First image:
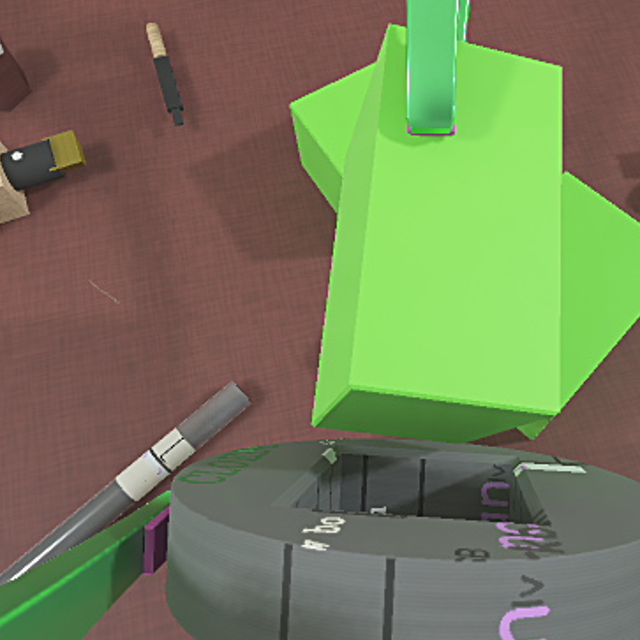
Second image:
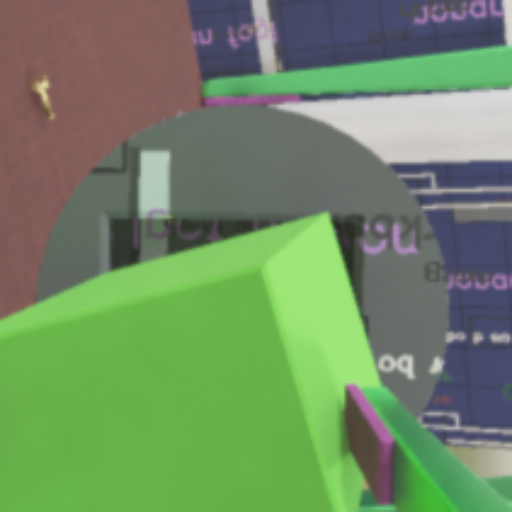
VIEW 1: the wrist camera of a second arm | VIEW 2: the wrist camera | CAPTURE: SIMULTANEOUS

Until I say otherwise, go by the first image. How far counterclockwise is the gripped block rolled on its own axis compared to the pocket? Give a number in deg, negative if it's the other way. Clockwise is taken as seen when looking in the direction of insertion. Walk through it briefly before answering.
Across its leading end, its midline runs from (329, 411) to (499, 432)
Matched to the pocket, that would run from (329, 415) to (506, 428)
So it's rolled about 18° counterclockwise
=> 18
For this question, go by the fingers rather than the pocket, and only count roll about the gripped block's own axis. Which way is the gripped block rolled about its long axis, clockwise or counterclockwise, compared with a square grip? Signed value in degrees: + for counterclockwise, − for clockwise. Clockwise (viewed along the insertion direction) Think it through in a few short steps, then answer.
Across its leading end, its midline runs from (329, 411) to (499, 432)
Square in the fingers, that would run from (329, 415) to (506, 428)
So it's rolled about 18° counterclockwise
=> 18
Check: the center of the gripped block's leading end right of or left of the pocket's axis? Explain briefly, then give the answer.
Leading end at (417, 422), pocket at (419, 475)
Gap along the axis ≈ 12.1 mm
Pushed straight in, it lands at (414, 475)
Its miss has a component of 4.6 px left
Scale that way ≈ 4.42 px/mm
Offset = 4.6 / 4.42 = 1.0 mm
=> left
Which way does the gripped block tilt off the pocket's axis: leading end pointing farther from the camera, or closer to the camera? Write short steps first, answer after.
If it were straight, the gripped block would be seen about 82° from end-on
It's seen about 99° from end-on
Its rear end leans 99 - 82 = 17° farther from the camera, so its leading end points closer to the camera
=> closer
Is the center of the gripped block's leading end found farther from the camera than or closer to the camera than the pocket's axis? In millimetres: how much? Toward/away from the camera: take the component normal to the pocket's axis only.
0.4 mm closer
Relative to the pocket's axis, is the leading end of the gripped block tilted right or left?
left
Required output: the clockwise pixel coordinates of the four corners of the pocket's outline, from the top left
(282, 503), (342, 446), (511, 456), (538, 522)
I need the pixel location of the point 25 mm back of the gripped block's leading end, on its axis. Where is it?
(424, 317)
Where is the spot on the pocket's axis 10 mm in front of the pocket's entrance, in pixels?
(421, 431)
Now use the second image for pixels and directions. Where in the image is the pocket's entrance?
(231, 312)
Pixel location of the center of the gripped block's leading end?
(237, 328)
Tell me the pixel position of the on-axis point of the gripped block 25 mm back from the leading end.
(212, 353)
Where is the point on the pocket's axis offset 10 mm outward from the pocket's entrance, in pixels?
(234, 321)
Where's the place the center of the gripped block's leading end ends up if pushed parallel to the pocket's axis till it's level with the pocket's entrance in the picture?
(232, 316)
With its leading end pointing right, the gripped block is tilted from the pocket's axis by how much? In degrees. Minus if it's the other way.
17
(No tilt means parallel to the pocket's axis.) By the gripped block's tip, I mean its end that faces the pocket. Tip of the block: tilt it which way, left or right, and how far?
17° to the left
